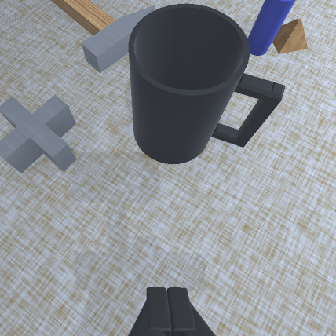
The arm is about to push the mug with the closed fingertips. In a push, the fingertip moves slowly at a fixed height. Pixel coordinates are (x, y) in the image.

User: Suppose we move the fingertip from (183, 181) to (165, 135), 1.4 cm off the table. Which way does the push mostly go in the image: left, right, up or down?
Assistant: up

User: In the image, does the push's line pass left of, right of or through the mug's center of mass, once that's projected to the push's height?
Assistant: Left of it

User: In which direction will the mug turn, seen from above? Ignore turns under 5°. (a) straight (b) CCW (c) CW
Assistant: c
